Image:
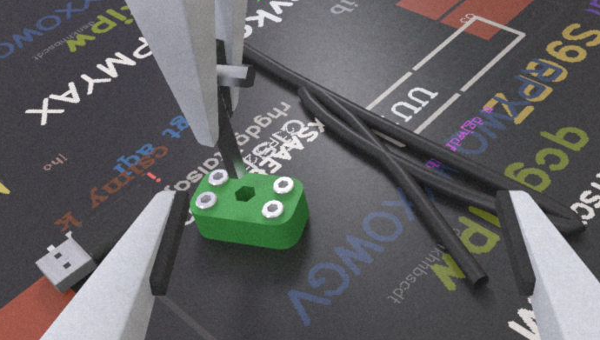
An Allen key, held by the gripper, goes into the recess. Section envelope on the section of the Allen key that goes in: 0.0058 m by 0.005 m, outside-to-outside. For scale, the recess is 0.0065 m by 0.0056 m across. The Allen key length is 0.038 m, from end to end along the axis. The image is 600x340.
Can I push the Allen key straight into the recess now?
Yes. It's lined up and straight, so guide it straight in.
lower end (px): (237, 173)
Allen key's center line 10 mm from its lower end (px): (228, 147)
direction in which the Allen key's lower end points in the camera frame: [0.13, 0.71, 0.69]
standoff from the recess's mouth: 8.5 mm
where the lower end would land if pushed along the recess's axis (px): (244, 193)
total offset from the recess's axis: 0.1 mm
